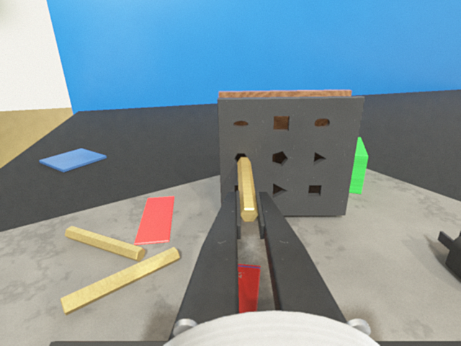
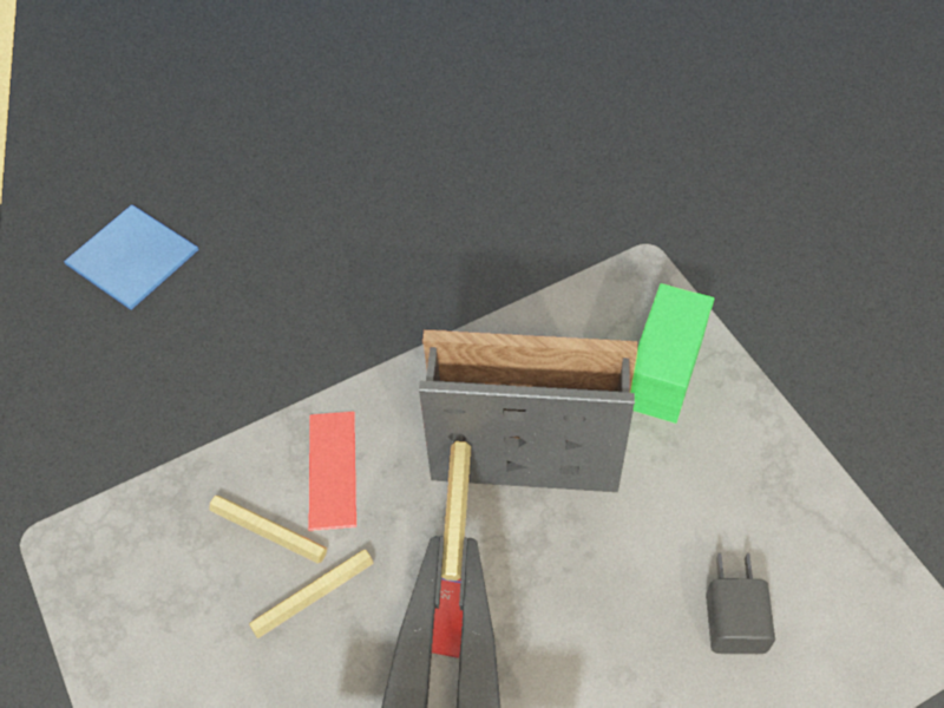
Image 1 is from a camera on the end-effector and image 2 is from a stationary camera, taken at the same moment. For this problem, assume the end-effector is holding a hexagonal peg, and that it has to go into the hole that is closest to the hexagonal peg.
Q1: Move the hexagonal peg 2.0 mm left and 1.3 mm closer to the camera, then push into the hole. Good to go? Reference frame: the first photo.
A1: Not yet. Swing the hexagonal peg's tail end 2° closer to the camera, pivoting on its tip. Then make that move, and guide it straight in.
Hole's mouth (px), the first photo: [240, 159]
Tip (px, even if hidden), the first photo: [244, 162]
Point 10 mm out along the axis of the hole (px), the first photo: [241, 164]
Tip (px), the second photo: [460, 445]
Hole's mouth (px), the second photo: [457, 438]
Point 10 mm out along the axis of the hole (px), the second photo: [454, 458]
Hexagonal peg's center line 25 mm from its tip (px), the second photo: [457, 496]
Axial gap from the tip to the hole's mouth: 2.6 mm
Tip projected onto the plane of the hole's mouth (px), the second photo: [461, 439]
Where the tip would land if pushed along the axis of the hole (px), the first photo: [243, 160]
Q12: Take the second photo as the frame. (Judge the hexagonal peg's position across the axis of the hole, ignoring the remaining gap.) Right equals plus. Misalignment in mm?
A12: 2.1 mm
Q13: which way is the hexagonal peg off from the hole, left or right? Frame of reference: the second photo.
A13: right
